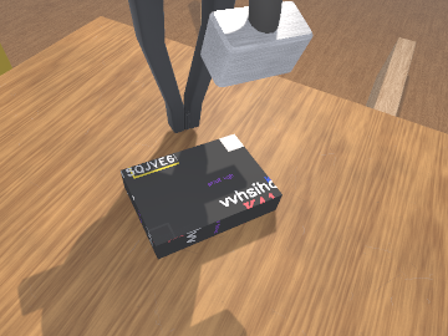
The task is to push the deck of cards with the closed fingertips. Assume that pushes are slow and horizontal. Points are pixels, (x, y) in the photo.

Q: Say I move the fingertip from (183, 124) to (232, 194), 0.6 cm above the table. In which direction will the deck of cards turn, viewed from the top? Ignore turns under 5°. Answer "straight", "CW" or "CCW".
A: CW
